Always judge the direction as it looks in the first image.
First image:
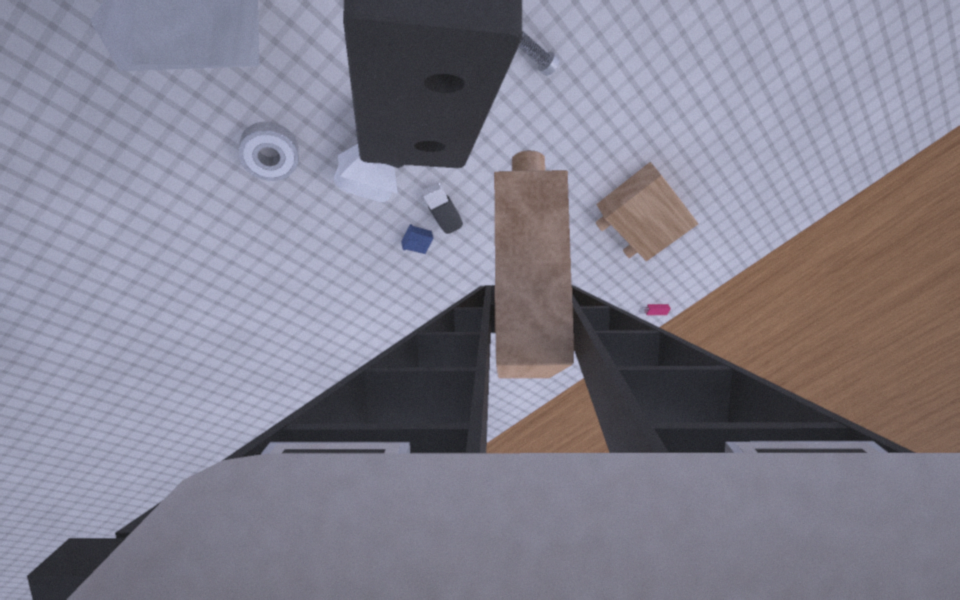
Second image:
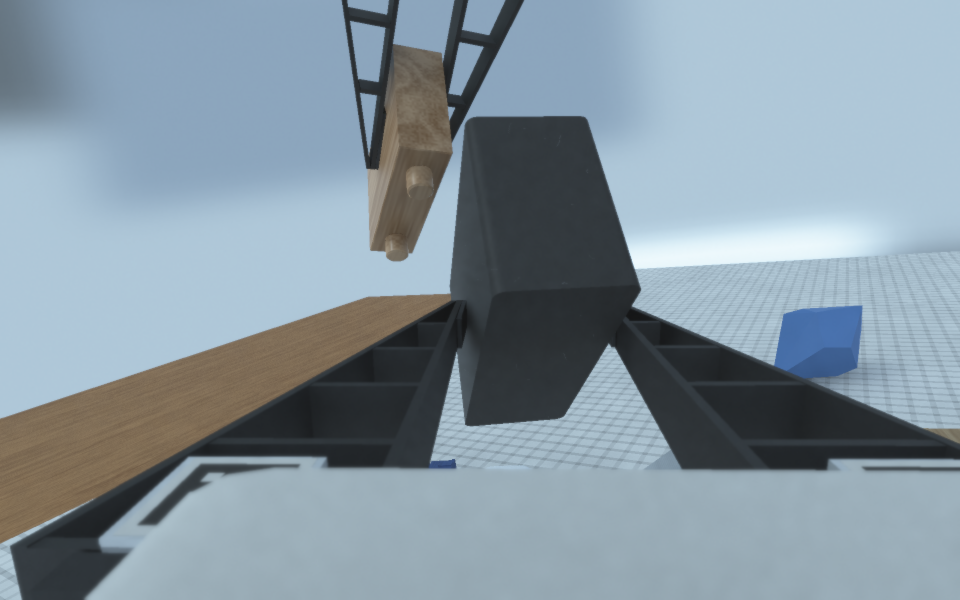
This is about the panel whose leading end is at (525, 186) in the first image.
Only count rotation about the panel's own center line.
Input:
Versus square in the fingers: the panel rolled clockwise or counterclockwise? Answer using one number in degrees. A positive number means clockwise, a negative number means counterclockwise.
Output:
0.0
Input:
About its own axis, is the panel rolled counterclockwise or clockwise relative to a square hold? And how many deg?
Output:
0.0°
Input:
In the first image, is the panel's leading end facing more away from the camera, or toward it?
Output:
Away
